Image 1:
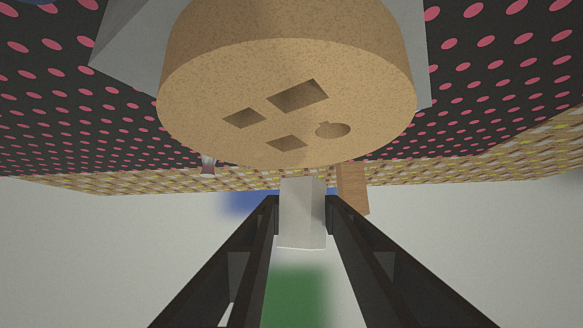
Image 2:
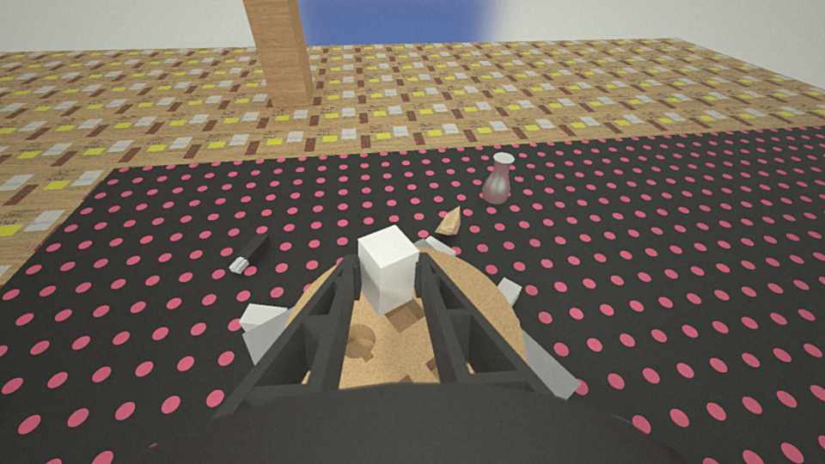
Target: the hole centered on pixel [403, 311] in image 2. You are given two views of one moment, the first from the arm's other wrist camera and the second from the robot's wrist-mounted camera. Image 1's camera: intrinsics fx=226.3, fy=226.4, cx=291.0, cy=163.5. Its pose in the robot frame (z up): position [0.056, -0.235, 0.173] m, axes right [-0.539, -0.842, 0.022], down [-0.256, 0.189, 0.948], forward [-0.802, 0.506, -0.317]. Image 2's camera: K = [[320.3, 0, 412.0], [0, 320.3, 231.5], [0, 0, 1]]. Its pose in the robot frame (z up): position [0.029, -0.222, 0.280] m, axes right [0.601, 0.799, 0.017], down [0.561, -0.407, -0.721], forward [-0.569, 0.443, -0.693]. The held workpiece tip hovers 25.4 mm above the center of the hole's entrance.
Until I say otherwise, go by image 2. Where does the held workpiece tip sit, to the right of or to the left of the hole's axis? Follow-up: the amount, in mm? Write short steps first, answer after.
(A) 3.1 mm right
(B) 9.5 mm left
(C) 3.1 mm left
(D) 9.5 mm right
Tip at (385, 294), hole at (403, 311)
Gap along the axis ≈ 25.4 mm
Pushed straight in, it lands at (387, 320)
Its miss has a component of 16.3 px to the left
Scale that way ≈ 1.72 px/mm
Offset = 16.3 / 1.72 = 9.5 mm
Answer: B

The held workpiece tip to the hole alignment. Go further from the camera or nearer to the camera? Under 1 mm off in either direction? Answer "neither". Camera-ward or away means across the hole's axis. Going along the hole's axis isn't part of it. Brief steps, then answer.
Image 2: tip at (385, 294), hole at (403, 311)
Image 1: tip at (304, 180), hole at (287, 144)
Let g be the gap along the axis, d the offset away from image 2's camera, and s the offset to the right in image 2
s ≈ -9.5 mm
In image 2 it looks 8.4 mm out along the axis: 0.53 g + 0.84 d + 0.04 s = 8.4
In image 1 it looks 21.0 mm out along the axis: 0.92 g + 0.4 d = 21.0
Solving: g = 25.2 mm, d = -5.4 mm
Answer: Further

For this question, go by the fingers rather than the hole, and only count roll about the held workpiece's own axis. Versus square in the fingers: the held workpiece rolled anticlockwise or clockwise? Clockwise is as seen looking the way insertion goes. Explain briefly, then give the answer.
Across its tip, its midline runs from (369, 302) to (400, 287)
Square in the fingers, that would run from (367, 294) to (403, 294)
So it's rolled about 31° anticlockwise
Answer: Anticlockwise
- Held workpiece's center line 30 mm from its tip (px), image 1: (302, 234)
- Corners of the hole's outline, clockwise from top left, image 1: (264, 142), (292, 134), (309, 145), (283, 152)
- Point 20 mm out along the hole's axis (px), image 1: (287, 174)
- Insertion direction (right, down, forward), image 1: [-0.02, -0.95, 0.32]
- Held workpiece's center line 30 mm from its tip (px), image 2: (387, 255)
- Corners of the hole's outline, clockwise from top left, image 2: (379, 308), (407, 291), (427, 314), (399, 333)
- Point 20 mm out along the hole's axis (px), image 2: (403, 291)
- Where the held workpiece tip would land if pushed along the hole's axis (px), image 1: (302, 140)

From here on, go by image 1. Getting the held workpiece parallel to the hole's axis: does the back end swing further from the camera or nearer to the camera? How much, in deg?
Nearer, 1°

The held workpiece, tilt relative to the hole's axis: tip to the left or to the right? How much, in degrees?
Right, 5°

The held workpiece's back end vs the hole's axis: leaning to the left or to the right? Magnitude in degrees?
Left, 5°

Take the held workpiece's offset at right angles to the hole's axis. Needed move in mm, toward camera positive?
-5.4 mm

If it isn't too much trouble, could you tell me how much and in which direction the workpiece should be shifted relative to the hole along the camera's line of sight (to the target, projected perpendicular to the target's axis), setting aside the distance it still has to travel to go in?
5.4 mm away from the camera
